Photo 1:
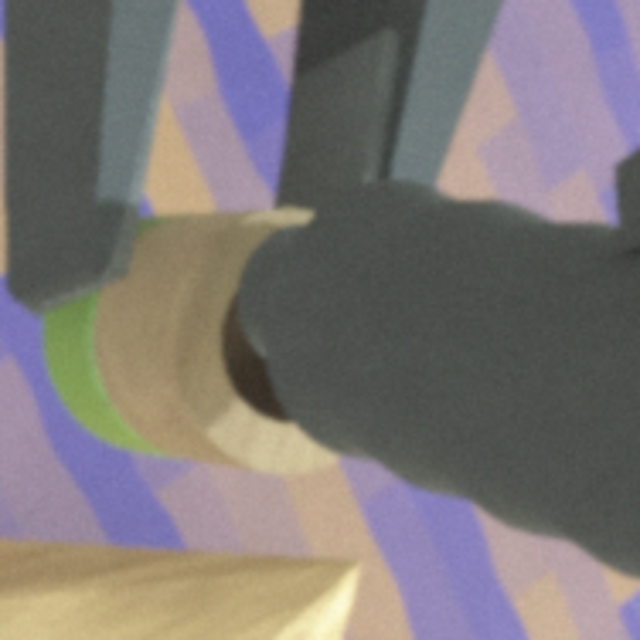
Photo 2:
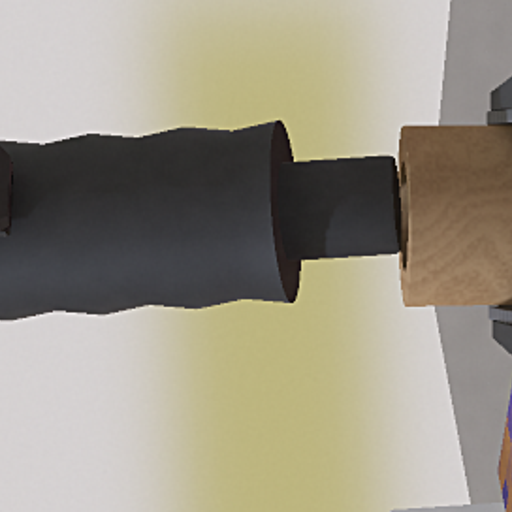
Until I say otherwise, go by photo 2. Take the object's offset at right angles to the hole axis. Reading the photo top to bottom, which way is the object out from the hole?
Toward the top

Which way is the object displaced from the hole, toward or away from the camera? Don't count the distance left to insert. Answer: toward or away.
toward

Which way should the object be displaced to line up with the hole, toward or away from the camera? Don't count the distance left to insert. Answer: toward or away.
away

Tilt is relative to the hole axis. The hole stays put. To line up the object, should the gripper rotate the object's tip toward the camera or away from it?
Rotate the tip 8.5° away from the camera.

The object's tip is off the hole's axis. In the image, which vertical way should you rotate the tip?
Down

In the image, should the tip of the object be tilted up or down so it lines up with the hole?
down
